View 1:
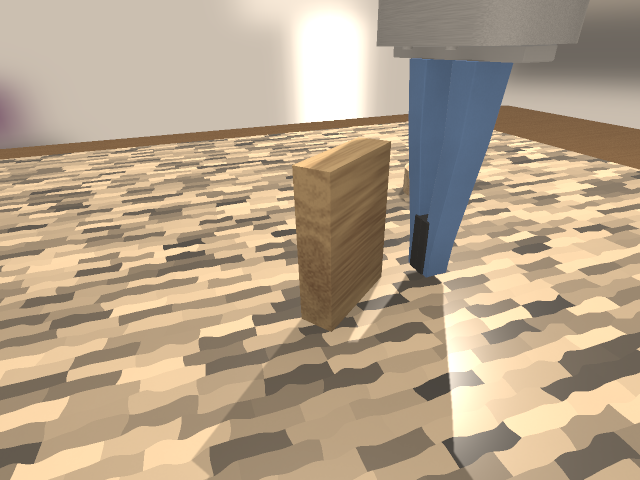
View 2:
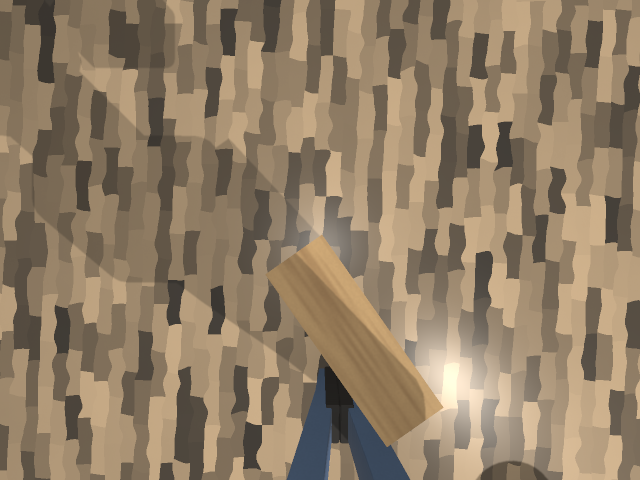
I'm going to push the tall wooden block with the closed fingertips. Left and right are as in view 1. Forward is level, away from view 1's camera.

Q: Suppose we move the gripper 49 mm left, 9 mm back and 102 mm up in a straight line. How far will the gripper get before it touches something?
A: About 43 mm
